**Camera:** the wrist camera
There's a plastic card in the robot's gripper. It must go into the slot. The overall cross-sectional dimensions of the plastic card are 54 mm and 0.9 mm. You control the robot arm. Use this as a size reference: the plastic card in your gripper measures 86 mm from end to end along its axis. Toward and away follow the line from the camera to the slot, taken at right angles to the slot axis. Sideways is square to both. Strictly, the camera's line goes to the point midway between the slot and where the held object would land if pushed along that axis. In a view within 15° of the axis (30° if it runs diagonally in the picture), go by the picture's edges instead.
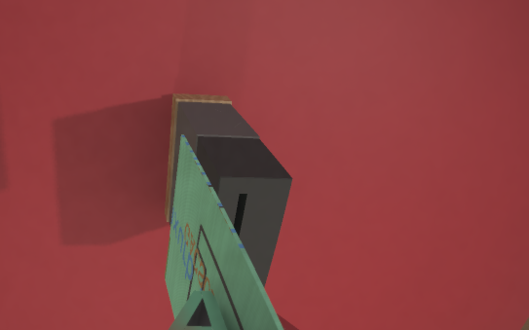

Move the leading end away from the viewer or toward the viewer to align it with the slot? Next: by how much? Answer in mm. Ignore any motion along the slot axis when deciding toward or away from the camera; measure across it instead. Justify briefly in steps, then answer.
Leading end at x=173, y=213, slot at x=231, y=257
Gap along the axis ≈ 11.0 mm
Pushed straight in, it lands at x=168, y=196
Its miss has a component of 77.9 px toward the viewer
Scale that way ≈ 2.23 px/mm
Offset = 77.9 / 2.23 = 34.9 mm
Final answer: 34.9 mm away
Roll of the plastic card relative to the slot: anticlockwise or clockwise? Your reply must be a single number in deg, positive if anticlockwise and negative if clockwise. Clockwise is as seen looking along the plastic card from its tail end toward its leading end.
-1
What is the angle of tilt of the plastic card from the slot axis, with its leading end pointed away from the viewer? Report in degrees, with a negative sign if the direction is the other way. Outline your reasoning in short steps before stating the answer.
If it were straight, the plastic card would be seen about 33° from end-on
It's seen about 35° from end-on
Its tail end leans 35 - 33 = 2° away from the viewer, so its leading end points toward the viewer
Final answer: -2
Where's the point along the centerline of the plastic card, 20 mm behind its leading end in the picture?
x=186, y=252
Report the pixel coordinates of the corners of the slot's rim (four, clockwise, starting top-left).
x=239, y=193, x=247, y=193, x=223, y=308, x=216, y=309
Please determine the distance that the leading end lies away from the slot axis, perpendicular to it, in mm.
37.7
